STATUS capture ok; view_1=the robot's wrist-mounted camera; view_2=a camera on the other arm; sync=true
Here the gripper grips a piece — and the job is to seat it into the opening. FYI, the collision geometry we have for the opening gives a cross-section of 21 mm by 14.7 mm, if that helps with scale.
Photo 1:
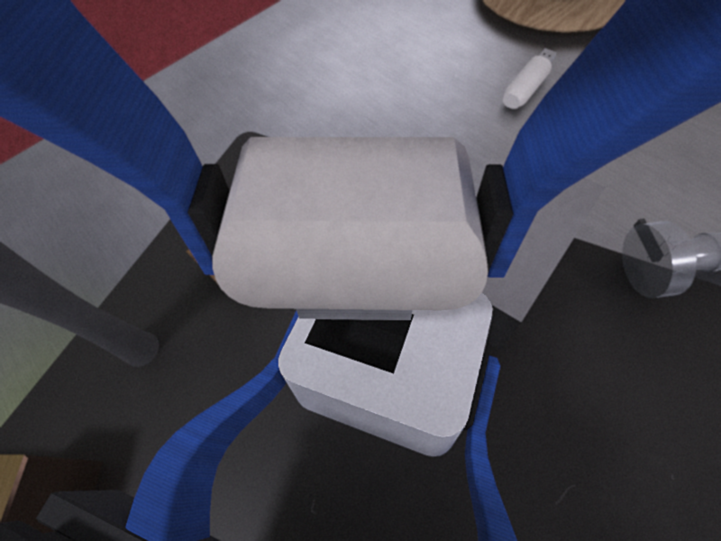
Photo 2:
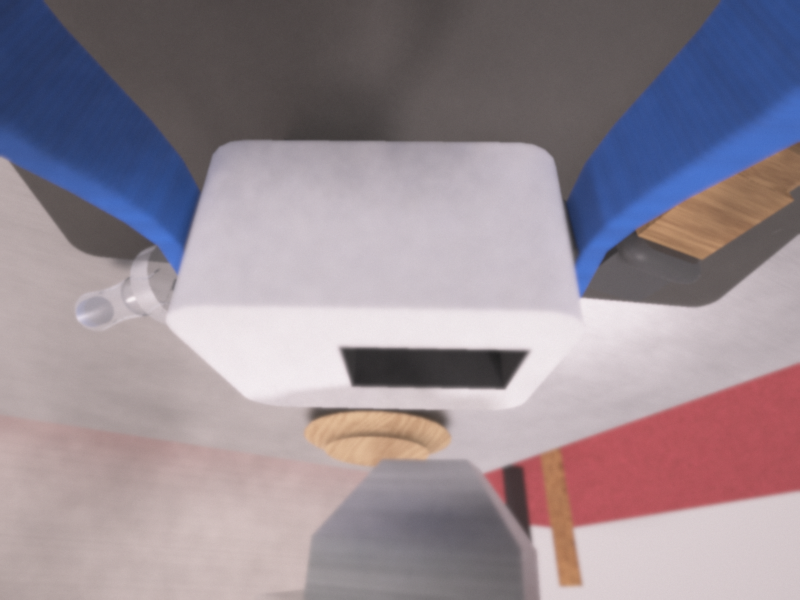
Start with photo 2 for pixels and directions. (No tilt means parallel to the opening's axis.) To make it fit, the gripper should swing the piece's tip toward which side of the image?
Left
